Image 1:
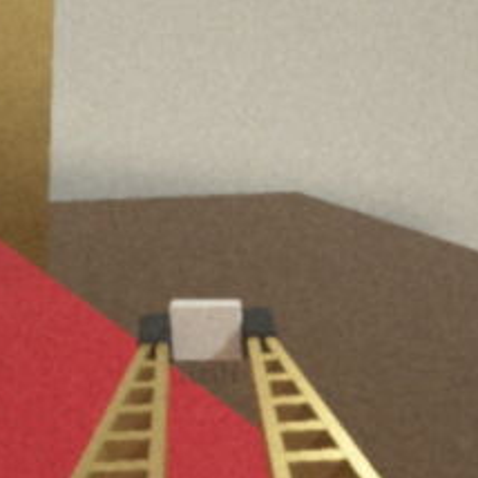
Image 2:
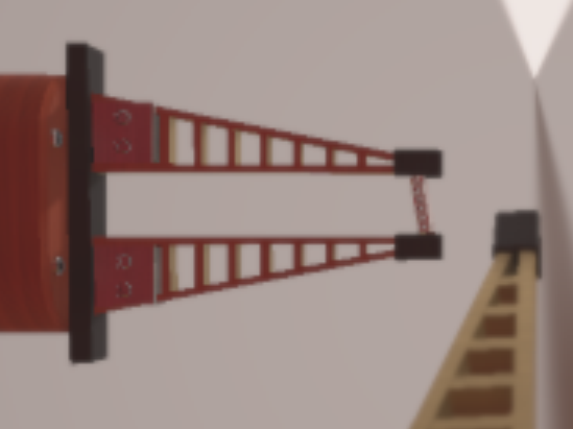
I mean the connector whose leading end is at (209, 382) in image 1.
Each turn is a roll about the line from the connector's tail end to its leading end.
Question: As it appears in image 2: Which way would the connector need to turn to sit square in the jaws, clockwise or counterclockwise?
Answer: clockwise

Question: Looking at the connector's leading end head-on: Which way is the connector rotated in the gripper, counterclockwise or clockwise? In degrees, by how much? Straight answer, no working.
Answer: 9 deg counterclockwise

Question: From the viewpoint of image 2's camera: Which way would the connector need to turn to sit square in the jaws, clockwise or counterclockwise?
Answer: clockwise
